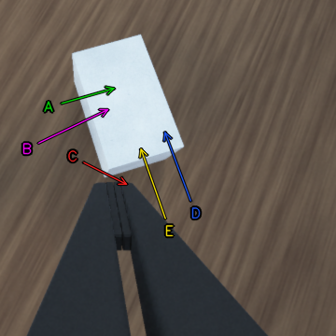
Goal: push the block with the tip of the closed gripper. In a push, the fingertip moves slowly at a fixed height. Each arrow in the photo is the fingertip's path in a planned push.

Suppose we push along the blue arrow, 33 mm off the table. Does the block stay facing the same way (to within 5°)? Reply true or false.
false
